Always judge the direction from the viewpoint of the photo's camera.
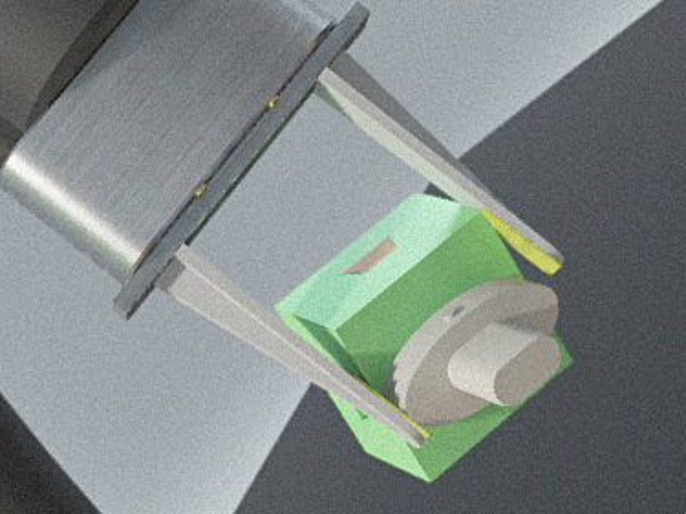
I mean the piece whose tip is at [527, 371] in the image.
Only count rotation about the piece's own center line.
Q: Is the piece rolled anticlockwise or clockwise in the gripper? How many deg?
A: Clockwise, 14 degrees
